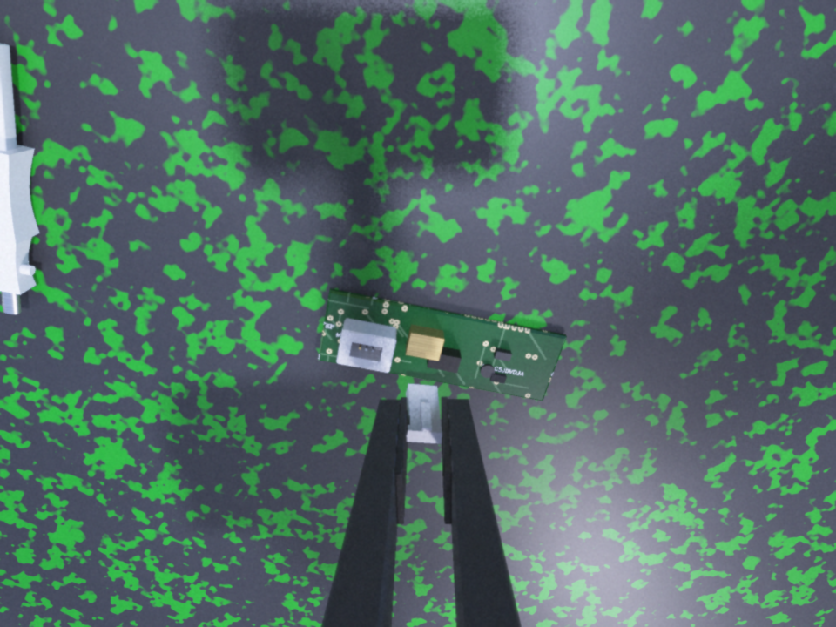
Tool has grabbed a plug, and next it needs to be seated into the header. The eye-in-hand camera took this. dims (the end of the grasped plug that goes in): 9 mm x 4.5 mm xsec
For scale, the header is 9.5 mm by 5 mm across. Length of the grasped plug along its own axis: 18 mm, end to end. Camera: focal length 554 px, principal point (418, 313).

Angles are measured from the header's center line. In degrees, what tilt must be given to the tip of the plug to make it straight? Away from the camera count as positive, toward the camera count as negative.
+15.5°

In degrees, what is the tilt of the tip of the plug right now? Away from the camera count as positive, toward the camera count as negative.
-15.5°

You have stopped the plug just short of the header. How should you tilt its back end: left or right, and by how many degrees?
Left, 3.4°

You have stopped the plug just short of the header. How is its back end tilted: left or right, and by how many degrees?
Right, 3.4°

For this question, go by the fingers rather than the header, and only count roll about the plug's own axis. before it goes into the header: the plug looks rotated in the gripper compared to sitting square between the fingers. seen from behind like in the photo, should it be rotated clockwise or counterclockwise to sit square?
counterclockwise

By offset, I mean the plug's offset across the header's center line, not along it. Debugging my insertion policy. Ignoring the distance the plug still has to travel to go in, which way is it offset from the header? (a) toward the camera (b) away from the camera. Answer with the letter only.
b

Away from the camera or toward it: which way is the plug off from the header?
away

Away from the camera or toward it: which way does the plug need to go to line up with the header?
toward

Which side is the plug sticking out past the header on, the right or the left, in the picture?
right

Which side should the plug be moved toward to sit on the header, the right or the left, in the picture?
left

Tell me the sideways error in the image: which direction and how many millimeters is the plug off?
Right, 17.6 mm
